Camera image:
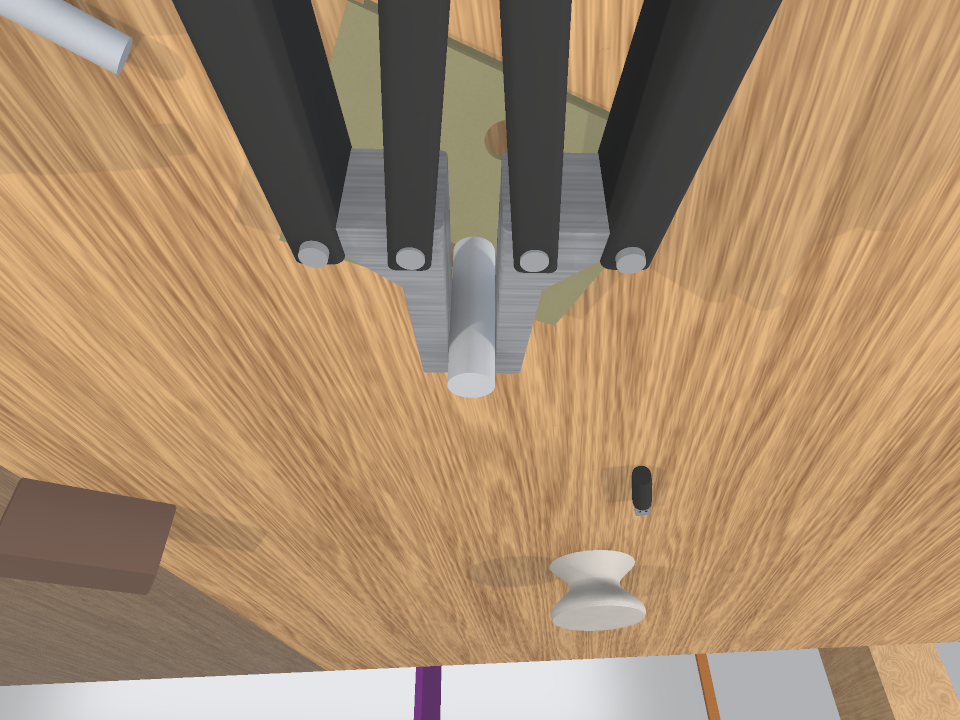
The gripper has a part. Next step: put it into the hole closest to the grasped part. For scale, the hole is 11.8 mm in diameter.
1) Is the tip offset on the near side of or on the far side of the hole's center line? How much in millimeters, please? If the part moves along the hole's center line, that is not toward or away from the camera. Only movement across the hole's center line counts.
far side, 2.6 mm
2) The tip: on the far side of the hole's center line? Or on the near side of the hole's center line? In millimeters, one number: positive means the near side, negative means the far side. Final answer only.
-2.6
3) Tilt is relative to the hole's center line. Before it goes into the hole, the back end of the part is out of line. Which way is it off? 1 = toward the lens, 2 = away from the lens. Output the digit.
2
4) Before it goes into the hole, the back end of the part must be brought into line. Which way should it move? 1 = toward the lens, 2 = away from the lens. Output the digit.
1
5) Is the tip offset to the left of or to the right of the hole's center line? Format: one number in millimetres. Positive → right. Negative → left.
-9.0
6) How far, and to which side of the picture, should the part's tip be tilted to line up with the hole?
2° to the left
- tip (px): (474, 251)
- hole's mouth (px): (507, 140)
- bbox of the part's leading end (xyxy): [453, 236, 494, 265]
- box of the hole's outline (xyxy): [484, 119, 530, 160]
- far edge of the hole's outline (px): (507, 160)
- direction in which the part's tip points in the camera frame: [0.01, -0.83, 0.55]
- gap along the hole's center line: 37.6 mm
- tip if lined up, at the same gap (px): (514, 240)
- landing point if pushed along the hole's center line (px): (472, 151)
